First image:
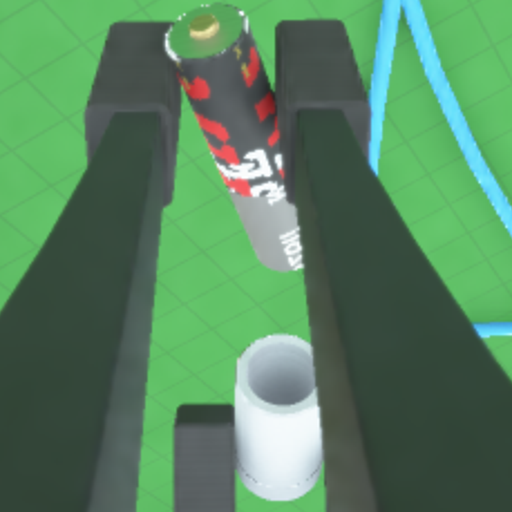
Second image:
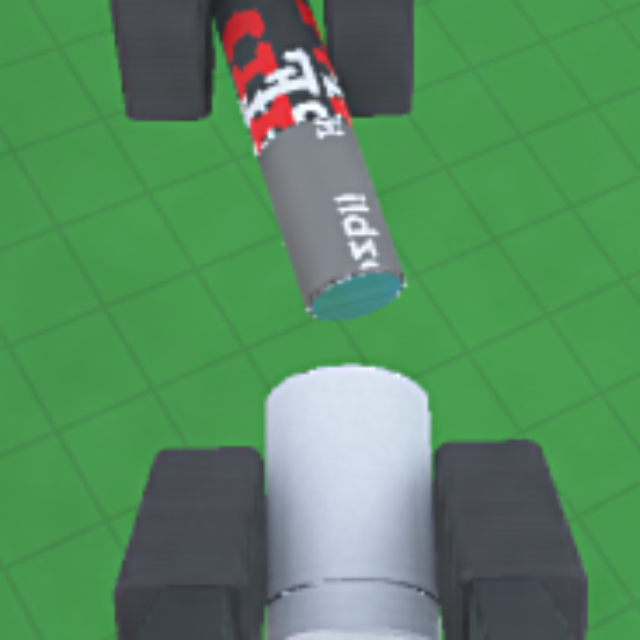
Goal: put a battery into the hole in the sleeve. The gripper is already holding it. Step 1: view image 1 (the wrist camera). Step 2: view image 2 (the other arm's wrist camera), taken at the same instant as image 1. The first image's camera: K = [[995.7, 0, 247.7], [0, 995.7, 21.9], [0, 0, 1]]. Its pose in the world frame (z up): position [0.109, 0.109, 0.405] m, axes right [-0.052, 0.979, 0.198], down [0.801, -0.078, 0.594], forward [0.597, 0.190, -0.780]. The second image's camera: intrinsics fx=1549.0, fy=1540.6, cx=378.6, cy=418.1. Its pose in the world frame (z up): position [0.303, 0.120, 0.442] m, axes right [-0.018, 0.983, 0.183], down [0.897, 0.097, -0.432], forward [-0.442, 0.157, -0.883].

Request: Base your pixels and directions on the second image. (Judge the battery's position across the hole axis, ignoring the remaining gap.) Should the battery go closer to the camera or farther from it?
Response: Closer
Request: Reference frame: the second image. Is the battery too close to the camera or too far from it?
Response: Too far
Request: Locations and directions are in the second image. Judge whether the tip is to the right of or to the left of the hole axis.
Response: right
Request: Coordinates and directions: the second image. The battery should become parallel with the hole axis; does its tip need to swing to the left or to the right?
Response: left
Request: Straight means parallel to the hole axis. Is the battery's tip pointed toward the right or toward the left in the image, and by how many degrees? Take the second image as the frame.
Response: Toward the right, 15°
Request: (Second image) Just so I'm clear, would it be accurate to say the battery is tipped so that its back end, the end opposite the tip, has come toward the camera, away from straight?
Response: Yes
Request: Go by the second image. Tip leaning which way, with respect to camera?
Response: Away from the camera.
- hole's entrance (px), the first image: x=282, y=373
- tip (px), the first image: x=289, y=242
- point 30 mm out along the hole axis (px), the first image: x=287, y=239
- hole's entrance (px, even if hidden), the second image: x=347, y=401
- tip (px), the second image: x=356, y=297
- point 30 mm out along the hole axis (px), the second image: x=340, y=130
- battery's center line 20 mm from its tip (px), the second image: x=301, y=133
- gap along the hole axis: 17 mm
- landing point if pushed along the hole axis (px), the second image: x=360, y=451
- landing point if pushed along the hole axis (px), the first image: x=286, y=315
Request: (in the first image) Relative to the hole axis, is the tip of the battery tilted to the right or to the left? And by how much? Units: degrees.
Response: 15 deg right
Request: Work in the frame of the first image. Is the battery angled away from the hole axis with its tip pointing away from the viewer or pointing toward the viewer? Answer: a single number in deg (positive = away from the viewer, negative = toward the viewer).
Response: +6
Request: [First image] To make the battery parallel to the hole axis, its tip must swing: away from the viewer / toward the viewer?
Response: toward
